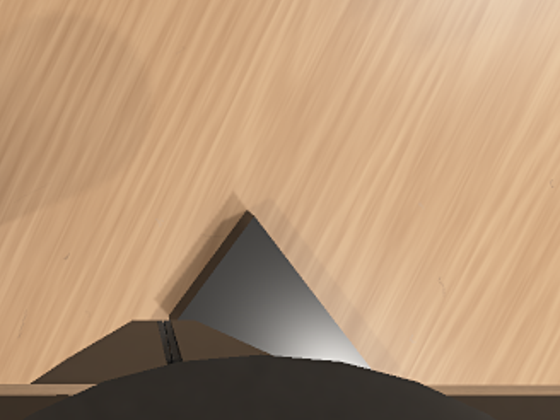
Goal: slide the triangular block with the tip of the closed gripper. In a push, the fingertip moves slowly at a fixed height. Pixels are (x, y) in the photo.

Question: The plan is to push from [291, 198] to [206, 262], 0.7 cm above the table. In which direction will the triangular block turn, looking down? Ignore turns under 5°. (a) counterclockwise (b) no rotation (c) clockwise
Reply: a
